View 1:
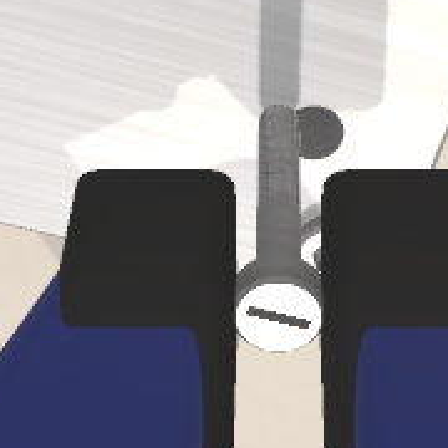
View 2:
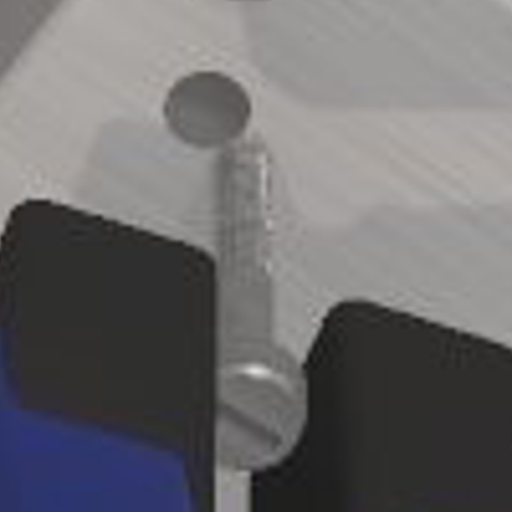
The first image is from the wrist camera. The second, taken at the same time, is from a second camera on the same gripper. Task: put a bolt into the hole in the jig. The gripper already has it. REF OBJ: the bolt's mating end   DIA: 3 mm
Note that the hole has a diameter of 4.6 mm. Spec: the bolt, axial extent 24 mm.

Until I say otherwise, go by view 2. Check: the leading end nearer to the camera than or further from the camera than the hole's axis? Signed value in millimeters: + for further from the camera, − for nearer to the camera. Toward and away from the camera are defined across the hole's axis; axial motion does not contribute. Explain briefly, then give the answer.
View 2: leading end at [241, 160], hole at [207, 110]
View 1: leading end at [278, 121], hole at [313, 133]
Let g be the gap along the axis, d the offset away from view 2's camera, and s the offset to the right in view 2
s ≈ 1.8 mm
In view 2 it looks 2.6 mm out along the axis: 0.46 g + 0.89 d - 0.02 s = 2.6
In view 1 it looks -0.9 mm out along the axis: 0.5 g - 0.83 d + 0.26 s = -0.9
Solving: g = 1.2 mm, d = 2.4 mm
So: 2.4
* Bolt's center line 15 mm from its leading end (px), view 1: [278, 235]
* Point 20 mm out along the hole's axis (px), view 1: [318, 290]
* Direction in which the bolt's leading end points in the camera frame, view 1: [0.00, -0.58, 0.82]
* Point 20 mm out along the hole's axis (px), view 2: [202, 313]
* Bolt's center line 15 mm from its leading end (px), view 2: [242, 312]
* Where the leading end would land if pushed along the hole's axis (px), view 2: [241, 150]
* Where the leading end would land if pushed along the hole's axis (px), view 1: [278, 113]
